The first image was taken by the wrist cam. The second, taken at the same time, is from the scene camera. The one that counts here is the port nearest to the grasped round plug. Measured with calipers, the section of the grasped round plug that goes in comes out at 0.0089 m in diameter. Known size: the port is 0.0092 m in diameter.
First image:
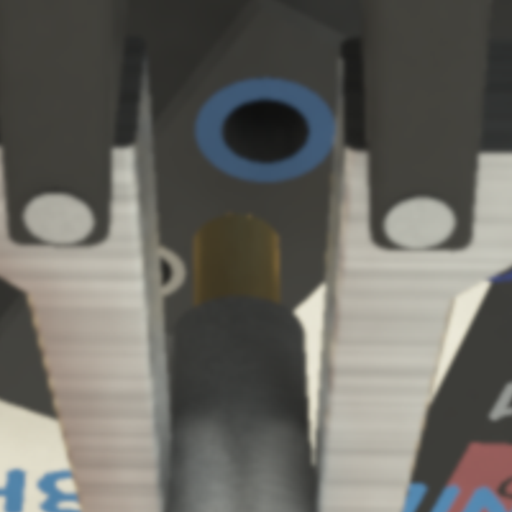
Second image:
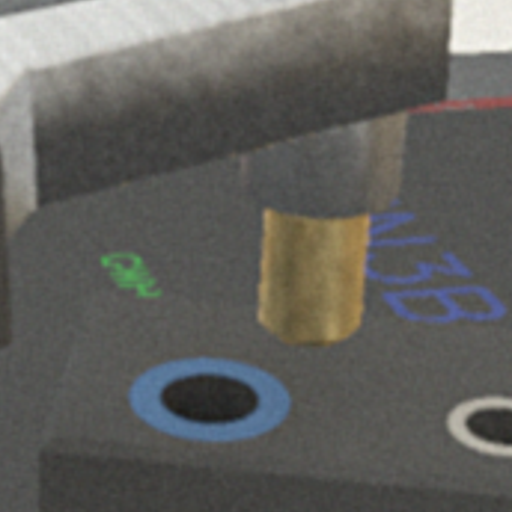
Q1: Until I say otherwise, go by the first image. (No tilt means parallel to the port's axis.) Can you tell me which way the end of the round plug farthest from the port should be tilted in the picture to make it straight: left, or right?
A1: Left
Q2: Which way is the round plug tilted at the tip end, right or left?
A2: Left
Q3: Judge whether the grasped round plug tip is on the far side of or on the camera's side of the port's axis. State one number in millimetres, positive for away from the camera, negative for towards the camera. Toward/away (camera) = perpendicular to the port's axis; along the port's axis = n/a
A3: +8
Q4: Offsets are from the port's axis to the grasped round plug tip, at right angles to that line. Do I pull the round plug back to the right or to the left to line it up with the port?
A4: right
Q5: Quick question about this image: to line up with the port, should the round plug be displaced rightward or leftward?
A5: It should be displaced rightward.
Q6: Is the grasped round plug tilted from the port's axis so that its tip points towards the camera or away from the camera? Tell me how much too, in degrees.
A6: Towards, 0.5°
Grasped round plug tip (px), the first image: [235, 233]
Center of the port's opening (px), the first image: [265, 131]
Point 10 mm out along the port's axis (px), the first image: [264, 202]
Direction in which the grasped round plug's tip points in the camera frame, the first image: [-0.02, -0.83, 0.55]
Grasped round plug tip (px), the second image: [308, 331]
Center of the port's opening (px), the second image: [209, 398]
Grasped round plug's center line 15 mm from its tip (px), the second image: [320, 176]
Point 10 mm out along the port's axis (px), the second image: [215, 302]
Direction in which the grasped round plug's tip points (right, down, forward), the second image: [0.00, 0.85, 0.53]
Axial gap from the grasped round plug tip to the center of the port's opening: 7 mm
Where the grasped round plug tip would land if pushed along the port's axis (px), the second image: [302, 398]
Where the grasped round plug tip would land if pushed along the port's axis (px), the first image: [236, 185]
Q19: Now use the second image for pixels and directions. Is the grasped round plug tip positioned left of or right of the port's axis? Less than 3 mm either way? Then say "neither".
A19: Right
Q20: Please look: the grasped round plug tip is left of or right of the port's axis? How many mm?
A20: Right, 8 mm
